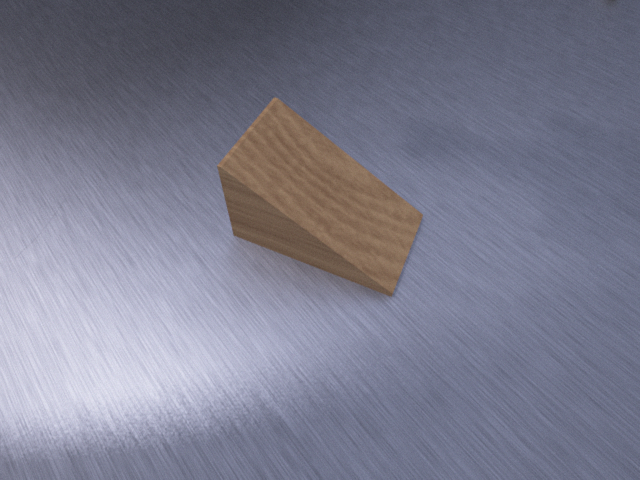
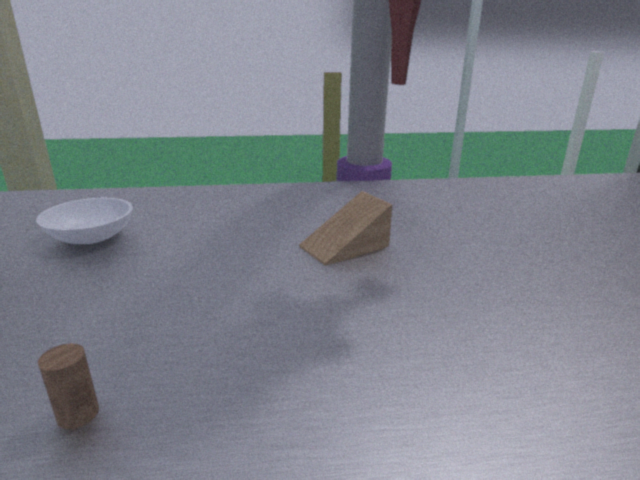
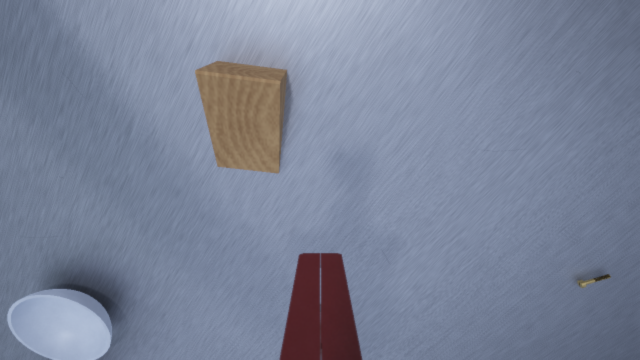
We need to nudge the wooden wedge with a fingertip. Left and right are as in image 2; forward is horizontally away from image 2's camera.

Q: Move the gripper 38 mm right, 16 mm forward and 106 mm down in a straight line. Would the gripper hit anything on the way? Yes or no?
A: No
